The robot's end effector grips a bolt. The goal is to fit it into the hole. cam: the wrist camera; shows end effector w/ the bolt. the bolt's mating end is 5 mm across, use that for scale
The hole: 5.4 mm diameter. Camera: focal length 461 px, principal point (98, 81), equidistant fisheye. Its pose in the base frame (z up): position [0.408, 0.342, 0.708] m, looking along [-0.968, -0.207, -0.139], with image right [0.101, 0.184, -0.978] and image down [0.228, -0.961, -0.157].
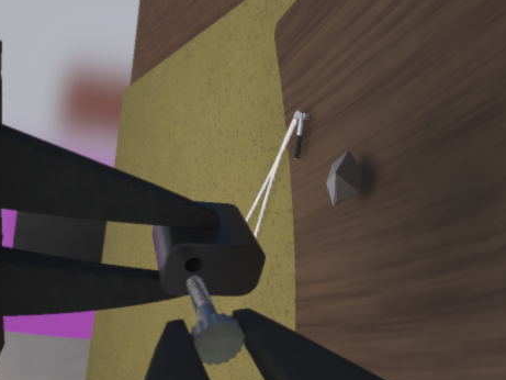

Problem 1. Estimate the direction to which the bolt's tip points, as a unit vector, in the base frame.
[-0.97, -0.18, -0.16]
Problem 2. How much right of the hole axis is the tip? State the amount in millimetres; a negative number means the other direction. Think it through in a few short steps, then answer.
Tip at (194, 283), hole at (193, 265)
Gap along the axis ≈ 8.2 mm
Pushed straight in, it lands at (190, 267)
Its miss has a component of 3.8 px left
Scale that way ≈ 3.42 px/mm
Offset = 3.8 / 3.42 = 1.1 mm
Answer: -1.1
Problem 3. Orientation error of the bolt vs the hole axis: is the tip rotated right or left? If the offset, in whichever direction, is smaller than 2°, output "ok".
left
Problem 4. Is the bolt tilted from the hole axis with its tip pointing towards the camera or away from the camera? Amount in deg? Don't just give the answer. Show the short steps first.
If it were straight, the bolt would be seen about 38° from end-on
It's seen about 29° from end-on
Its back end leans 38 - 29 = 9° towards the camera, so its tip points away from the camera
Answer: away, 9°
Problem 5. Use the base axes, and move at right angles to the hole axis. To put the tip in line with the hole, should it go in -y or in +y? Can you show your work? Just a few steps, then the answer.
Move right ≈ 1.1 mm, along [0.10, 0.48, -0.87]
Move away from the camera ≈ -0.4 mm, along [0.08, -0.88, -0.48]
y: 1.1 × 0.48 + -0.4 × -0.88 = 0.9 mm
Answer: +y
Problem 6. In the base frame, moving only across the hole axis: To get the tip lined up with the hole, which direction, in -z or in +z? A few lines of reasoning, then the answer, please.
Move right ≈ 1.1 mm, along [0.10, 0.48, -0.87]
Move away from the camera ≈ -0.4 mm, along [0.08, -0.88, -0.48]
z: 1.1 × -0.87 + -0.4 × -0.48 = -0.8 mm
Answer: -z
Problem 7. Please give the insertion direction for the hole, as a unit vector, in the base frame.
[-0.99, -0.02, -0.12]
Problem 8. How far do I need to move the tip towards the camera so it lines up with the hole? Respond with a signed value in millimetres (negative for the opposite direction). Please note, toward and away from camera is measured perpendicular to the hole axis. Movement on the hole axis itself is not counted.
+0.4
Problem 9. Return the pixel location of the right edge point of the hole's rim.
(202, 262)
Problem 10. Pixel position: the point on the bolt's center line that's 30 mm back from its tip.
(217, 341)
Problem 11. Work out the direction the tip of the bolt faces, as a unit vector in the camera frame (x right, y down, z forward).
[0.03, -0.03, 1.00]
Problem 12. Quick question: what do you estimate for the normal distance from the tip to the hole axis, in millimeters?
1.2 mm
